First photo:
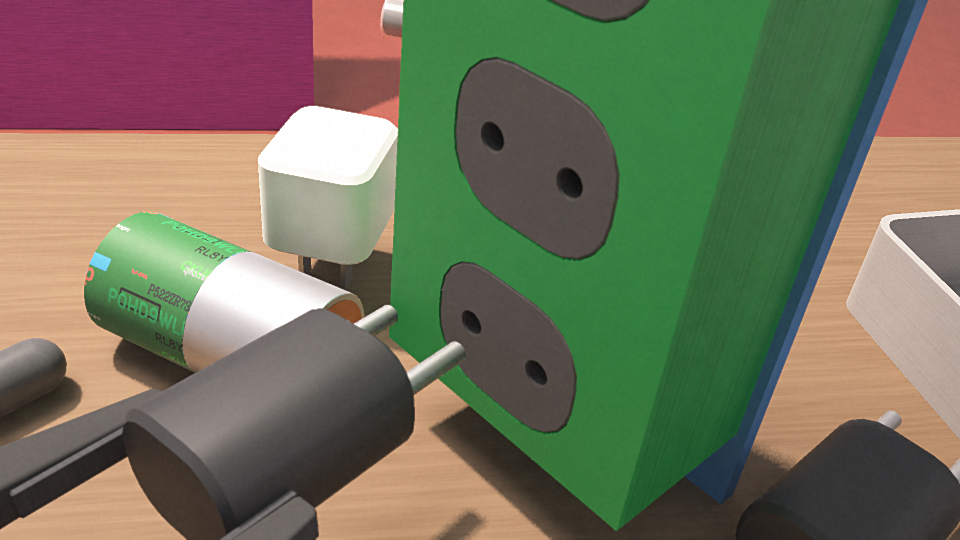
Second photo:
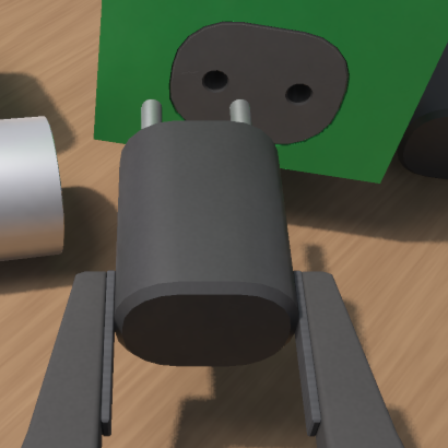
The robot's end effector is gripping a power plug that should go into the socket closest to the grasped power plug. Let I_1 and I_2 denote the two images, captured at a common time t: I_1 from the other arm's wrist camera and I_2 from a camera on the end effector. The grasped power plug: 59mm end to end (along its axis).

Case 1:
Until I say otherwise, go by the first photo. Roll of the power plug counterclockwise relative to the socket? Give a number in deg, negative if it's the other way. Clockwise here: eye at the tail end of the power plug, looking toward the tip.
6
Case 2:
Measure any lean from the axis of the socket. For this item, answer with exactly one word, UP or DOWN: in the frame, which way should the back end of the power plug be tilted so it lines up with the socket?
UP
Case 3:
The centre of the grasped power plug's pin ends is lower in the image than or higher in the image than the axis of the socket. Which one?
Higher
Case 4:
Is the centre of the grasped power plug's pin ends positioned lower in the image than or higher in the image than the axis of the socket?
Higher
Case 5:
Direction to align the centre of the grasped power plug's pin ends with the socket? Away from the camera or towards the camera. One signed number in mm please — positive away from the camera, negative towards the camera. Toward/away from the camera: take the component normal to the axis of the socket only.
-8
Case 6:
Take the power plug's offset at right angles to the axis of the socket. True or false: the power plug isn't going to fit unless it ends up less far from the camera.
True
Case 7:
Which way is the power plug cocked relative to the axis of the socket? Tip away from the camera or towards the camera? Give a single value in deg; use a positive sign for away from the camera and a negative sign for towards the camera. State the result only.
4
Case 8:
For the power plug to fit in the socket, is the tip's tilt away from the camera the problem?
Yes
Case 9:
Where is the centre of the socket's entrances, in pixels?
(502, 348)
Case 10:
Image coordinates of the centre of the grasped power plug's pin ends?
(425, 331)
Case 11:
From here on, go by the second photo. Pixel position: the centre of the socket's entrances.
(257, 88)
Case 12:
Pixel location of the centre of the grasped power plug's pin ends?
(195, 105)
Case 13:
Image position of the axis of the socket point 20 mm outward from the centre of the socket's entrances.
(254, 149)
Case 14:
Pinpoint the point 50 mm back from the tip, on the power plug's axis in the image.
(203, 289)
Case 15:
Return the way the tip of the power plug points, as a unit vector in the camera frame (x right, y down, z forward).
[0.00, -0.81, 0.58]
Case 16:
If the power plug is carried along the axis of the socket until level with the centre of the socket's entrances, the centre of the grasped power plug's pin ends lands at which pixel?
(198, 78)
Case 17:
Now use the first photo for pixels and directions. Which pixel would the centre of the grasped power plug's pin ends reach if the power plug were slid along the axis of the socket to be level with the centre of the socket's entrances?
(459, 313)
